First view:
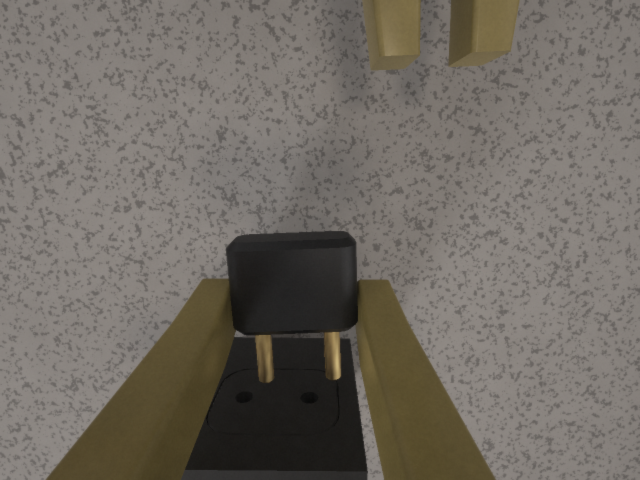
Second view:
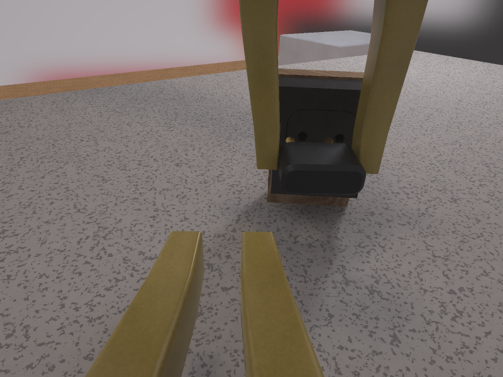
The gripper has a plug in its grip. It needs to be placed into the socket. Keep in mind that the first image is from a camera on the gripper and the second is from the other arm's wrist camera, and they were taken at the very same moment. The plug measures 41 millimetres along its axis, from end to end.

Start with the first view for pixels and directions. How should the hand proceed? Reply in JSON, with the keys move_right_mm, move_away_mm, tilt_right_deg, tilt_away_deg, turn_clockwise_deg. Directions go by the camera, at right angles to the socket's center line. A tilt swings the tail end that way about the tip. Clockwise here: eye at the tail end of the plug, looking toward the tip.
{"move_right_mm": -6.7, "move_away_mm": 1.4, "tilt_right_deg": 3, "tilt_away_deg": -1, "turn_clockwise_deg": 1}
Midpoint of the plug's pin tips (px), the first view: [300, 378]
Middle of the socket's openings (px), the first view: [276, 397]
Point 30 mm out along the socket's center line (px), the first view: [274, 300]
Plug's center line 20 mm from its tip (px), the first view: [296, 312]
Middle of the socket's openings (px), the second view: [321, 137]
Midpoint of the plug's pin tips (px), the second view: [309, 140]
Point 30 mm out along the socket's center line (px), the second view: [329, 163]
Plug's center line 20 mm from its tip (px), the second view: [315, 158]
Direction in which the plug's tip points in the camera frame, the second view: [0.00, -0.51, 0.86]
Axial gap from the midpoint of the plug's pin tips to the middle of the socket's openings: 6.8 mm
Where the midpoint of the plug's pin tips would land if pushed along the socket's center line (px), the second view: [307, 135]
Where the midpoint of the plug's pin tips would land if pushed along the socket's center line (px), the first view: [300, 399]

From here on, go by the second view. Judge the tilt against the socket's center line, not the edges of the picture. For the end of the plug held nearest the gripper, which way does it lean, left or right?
right

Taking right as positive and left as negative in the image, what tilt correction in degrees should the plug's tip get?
3°
